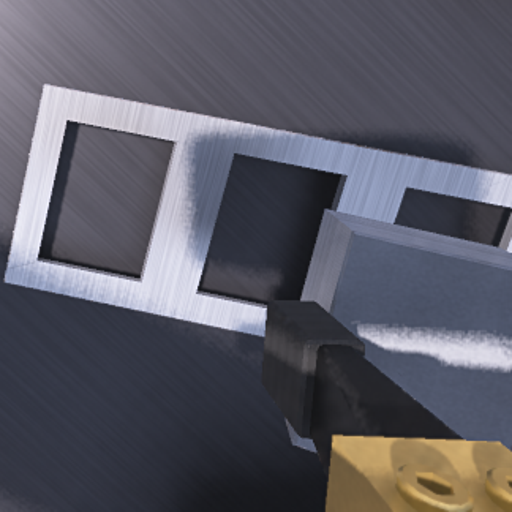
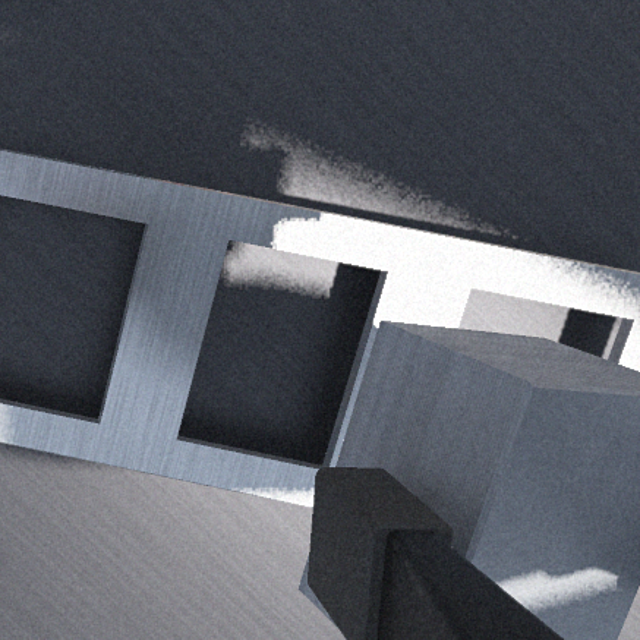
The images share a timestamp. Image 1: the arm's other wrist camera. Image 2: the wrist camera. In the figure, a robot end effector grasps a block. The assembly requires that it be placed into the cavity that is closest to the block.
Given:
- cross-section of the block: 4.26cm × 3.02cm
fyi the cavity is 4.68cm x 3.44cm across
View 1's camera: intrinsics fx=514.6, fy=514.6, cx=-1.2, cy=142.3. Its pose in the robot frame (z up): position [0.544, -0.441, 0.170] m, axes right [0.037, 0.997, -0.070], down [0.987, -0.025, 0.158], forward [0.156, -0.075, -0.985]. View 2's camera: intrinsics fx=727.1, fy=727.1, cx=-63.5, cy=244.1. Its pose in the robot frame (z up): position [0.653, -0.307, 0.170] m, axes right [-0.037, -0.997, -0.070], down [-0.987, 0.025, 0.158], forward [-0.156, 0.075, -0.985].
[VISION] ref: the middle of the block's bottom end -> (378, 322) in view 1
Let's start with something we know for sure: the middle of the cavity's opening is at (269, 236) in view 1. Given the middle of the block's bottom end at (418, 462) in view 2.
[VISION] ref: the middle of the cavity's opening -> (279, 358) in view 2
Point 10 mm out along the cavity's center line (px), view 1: (284, 247)
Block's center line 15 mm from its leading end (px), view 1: (405, 354)
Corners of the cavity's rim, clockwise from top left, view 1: (234, 153), (347, 175), (303, 316), (195, 293)
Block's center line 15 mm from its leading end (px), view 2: (515, 521)
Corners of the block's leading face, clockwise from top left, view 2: (379, 322), (537, 339), (451, 582), (299, 583)
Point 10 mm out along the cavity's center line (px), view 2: (298, 373)
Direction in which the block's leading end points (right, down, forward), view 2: [-0.22, -0.23, 0.95]
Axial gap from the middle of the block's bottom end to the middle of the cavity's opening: 52 mm
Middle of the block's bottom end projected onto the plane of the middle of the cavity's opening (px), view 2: (280, 354)
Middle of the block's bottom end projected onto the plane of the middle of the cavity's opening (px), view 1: (269, 238)

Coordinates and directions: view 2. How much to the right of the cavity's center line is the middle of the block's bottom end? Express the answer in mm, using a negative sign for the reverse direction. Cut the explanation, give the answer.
0

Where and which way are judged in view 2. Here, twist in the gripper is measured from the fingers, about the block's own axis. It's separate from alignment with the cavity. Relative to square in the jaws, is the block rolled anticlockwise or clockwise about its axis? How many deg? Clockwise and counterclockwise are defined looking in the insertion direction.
Clockwise, 10.9 deg

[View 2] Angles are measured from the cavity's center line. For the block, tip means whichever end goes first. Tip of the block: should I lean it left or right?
Right.

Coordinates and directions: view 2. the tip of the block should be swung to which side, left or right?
right

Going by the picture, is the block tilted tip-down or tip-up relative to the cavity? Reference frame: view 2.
tip-up

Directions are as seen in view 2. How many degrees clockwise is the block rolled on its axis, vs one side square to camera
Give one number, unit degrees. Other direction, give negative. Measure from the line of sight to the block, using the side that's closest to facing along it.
-22.2
